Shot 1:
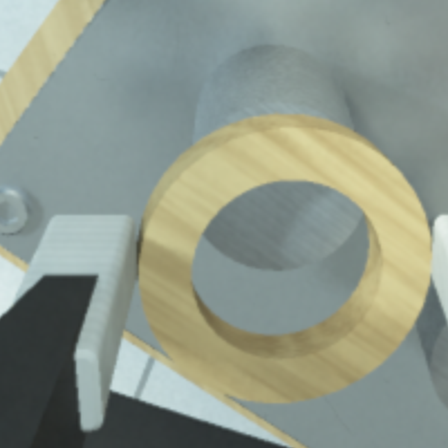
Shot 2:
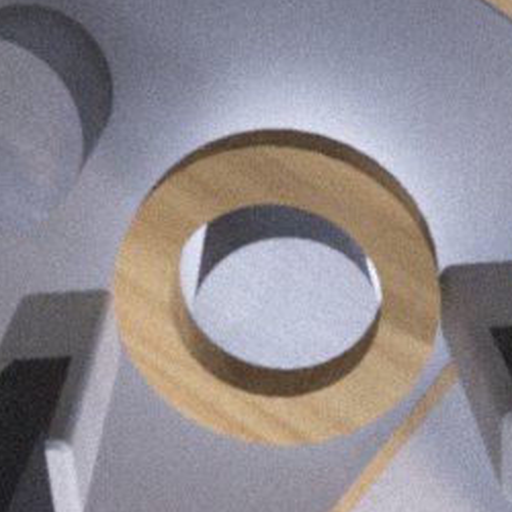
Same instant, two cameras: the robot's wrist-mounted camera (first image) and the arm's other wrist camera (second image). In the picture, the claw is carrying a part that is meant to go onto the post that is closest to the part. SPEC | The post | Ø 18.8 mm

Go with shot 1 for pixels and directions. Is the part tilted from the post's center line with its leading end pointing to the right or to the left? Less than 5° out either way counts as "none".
left

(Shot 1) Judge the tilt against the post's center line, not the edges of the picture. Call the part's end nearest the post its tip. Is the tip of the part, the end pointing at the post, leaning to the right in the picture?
No

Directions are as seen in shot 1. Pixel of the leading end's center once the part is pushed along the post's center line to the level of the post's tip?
[278, 242]

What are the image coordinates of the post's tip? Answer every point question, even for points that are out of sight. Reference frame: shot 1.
[277, 189]

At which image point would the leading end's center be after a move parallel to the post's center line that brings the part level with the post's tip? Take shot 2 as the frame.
[280, 270]

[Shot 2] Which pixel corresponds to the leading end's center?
[280, 278]

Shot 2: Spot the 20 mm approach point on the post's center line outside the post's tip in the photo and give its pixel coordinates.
[290, 421]

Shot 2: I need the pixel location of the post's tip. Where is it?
[285, 329]

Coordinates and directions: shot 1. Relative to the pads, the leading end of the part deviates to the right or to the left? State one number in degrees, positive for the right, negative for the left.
-7.7

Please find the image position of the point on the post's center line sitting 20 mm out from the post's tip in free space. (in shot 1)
[284, 274]

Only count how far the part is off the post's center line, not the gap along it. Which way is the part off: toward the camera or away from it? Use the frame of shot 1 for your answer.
Away from the camera, 6.1 mm.

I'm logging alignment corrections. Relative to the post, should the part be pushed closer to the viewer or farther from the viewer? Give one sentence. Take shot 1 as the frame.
It should be pushed closer to the viewer.

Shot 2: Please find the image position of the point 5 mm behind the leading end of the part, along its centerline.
[274, 300]

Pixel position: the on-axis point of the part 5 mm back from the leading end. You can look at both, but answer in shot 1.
[286, 269]

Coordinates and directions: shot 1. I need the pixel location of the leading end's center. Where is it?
[279, 251]

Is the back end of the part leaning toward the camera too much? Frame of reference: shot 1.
Yes

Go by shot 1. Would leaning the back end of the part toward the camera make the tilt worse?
Yes

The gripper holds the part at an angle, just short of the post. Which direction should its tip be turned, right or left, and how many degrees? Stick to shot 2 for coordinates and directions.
Left, 7.0 degrees
